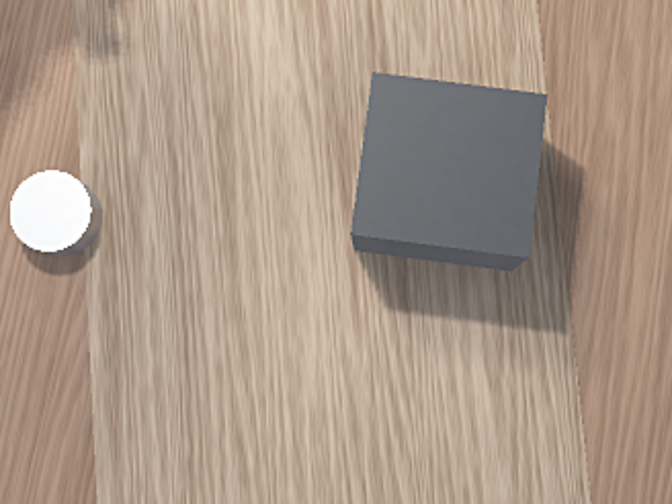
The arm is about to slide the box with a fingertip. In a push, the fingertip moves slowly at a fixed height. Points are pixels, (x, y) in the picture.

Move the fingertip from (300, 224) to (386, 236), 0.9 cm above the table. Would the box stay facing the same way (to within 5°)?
No.

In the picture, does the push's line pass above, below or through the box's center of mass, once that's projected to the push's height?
Below it

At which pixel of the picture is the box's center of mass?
(445, 176)

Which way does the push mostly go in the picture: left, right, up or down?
right
